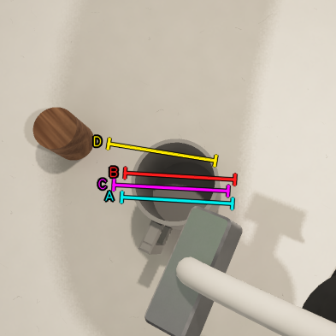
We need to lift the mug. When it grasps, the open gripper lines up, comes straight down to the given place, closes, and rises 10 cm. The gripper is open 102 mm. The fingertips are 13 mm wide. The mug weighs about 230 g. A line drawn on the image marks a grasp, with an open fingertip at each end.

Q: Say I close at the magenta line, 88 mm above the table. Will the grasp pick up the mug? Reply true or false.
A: true
